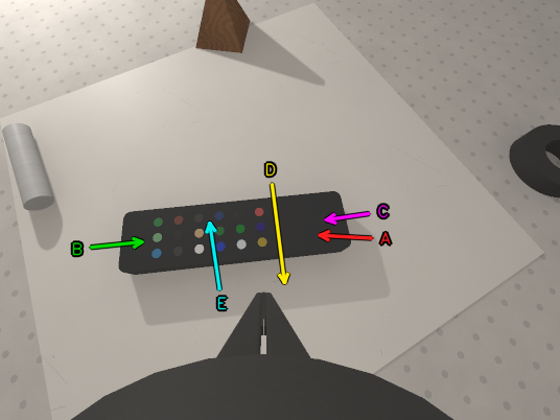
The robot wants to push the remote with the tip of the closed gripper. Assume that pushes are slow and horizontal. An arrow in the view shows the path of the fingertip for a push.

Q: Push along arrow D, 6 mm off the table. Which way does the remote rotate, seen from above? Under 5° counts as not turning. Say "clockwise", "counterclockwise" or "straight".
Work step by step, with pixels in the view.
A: The push goes from (272, 184) to (284, 282).
In the view, it goes mostly down.
The center of mass is at (236, 232).
The push's line passes right of the center of mass.
Pushing down, right of the center of mass, turns it clockwise.
Answer: clockwise
